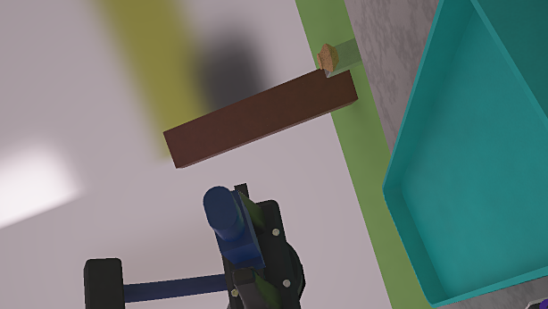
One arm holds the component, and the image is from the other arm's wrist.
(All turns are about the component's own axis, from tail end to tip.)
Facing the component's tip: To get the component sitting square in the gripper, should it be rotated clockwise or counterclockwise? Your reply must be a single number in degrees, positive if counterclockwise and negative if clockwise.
-6.1
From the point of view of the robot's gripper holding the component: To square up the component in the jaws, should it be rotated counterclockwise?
yes
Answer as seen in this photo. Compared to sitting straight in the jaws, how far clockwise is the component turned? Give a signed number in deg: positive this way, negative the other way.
-6.1
